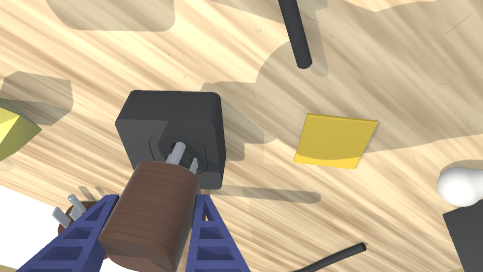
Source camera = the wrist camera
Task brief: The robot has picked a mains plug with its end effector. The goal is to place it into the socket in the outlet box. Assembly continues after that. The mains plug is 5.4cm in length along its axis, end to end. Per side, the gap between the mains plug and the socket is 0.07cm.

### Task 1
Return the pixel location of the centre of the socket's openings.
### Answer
(178, 155)
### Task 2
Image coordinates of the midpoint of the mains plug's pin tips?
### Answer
(182, 152)
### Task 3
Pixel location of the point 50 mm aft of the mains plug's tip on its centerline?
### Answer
(141, 248)
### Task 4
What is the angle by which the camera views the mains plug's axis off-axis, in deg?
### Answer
53°
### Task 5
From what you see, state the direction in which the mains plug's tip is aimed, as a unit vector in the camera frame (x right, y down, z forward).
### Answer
[0.20, -0.70, 0.68]
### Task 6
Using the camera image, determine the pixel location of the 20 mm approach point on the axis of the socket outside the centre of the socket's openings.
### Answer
(169, 188)
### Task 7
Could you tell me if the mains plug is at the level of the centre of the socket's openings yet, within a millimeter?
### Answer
Yes
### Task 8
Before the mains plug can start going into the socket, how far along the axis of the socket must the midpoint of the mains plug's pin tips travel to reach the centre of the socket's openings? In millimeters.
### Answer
1 mm
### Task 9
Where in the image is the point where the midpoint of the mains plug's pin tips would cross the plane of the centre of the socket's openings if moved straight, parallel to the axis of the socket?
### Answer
(183, 151)
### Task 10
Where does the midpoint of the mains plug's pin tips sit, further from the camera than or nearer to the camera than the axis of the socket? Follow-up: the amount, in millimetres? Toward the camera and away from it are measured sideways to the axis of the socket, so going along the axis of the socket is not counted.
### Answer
Nearer, 4 mm
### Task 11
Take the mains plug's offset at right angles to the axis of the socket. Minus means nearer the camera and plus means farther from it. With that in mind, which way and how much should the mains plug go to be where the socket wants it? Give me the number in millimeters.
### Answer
+4 mm
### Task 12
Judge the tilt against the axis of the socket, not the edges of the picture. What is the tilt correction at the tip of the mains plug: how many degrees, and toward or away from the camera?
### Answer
2° away from the camera
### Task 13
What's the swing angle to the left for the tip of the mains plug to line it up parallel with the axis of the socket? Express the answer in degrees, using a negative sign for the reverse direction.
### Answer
6
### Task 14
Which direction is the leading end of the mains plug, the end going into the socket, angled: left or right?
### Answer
right
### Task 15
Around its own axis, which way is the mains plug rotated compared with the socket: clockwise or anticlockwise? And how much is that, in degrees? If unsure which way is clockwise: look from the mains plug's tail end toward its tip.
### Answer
Clockwise, 2°
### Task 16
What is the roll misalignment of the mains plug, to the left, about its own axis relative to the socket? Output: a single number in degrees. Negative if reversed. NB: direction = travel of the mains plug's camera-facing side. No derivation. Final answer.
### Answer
-2
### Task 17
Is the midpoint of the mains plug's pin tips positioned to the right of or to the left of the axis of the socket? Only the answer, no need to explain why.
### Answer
Right
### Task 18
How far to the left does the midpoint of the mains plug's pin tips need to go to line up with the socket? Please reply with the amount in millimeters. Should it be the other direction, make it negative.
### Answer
1
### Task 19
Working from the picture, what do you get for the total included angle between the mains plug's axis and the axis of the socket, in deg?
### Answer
7°
